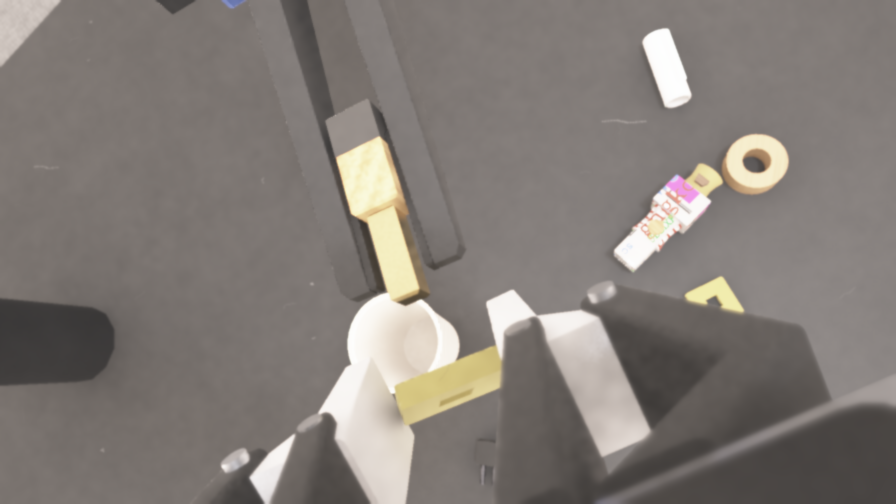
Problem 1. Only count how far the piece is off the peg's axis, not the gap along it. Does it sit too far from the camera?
Yes.
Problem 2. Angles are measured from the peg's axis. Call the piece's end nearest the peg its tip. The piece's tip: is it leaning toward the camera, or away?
away
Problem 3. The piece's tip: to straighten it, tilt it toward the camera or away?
Toward, by 2.0°.
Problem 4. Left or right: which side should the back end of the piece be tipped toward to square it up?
Left
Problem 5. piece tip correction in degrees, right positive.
4.8
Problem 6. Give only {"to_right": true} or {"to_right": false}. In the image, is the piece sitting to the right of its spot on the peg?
{"to_right": true}
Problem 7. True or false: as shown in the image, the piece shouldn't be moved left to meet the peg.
False
